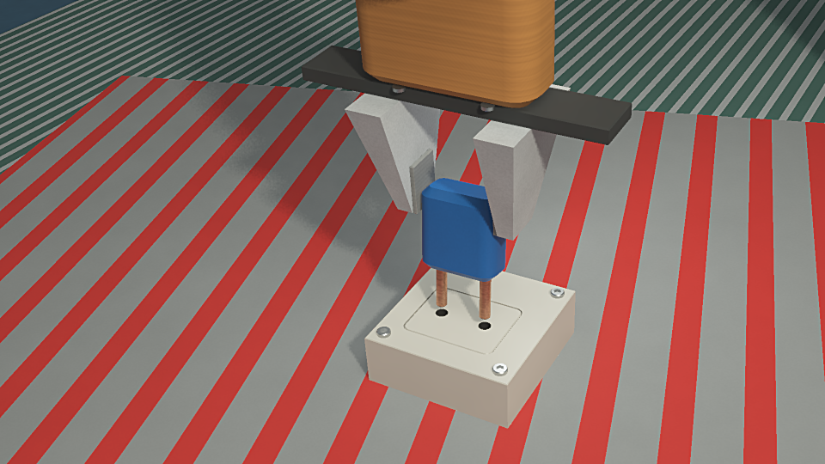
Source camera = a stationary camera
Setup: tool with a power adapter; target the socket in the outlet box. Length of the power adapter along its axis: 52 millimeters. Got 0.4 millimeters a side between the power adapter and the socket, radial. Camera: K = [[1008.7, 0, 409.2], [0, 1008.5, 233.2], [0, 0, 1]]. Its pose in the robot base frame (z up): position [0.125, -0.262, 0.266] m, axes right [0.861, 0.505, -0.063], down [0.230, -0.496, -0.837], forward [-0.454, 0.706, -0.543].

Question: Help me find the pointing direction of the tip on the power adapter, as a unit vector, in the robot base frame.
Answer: [0.02, -0.14, -0.99]
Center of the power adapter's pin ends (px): [462, 311]
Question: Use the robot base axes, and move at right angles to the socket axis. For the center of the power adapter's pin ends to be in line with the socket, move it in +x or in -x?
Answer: -x
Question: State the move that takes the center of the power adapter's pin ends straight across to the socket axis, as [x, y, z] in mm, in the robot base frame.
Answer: [-0.9, 1.3, 0.0]
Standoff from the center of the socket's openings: 0.52 cm
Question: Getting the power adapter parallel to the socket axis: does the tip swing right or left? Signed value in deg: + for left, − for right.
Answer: -3
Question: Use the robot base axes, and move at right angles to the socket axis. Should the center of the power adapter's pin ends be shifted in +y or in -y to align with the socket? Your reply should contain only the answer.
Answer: +y
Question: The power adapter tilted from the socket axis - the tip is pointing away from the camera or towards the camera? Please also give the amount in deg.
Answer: Towards, 8°
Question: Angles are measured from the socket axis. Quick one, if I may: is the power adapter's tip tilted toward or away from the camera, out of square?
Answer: Toward
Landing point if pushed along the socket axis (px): [463, 321]
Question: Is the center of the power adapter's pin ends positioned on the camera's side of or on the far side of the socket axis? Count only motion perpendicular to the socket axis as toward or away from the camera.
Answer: Camera's side
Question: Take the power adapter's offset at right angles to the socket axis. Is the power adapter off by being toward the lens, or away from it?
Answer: Toward the lens, 1.5 mm.
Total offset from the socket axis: 0.16 cm
